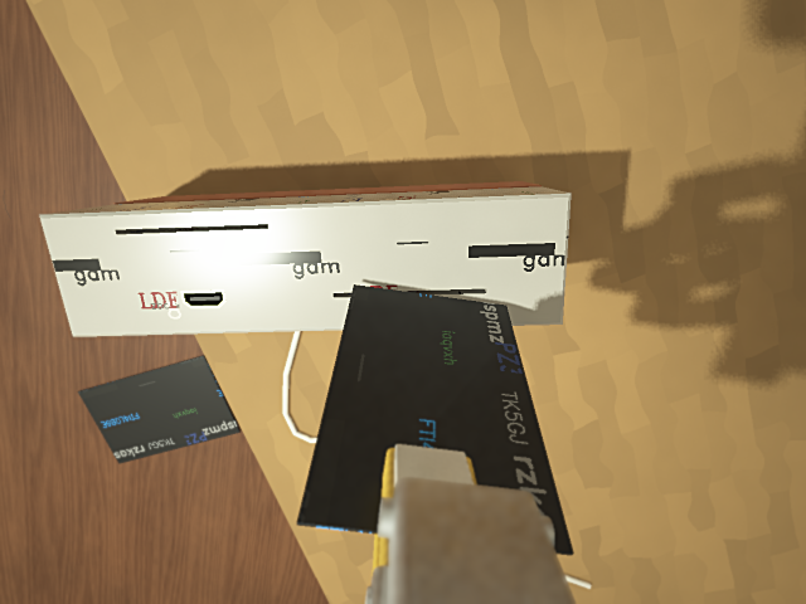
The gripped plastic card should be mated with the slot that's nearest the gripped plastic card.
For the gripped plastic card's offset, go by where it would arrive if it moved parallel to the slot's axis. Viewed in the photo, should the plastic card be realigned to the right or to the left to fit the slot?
Left
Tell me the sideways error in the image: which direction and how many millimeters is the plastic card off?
Right, 8 mm
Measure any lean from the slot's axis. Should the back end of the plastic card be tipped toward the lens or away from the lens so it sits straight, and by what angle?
Toward the lens, 17°
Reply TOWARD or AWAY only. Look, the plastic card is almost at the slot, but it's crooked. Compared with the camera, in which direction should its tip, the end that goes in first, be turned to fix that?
AWAY
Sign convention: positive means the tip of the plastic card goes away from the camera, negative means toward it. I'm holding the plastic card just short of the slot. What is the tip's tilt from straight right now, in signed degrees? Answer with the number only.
-17
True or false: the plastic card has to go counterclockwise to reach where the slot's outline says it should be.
True.
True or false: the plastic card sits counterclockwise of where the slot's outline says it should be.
False.
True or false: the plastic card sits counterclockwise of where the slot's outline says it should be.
False.
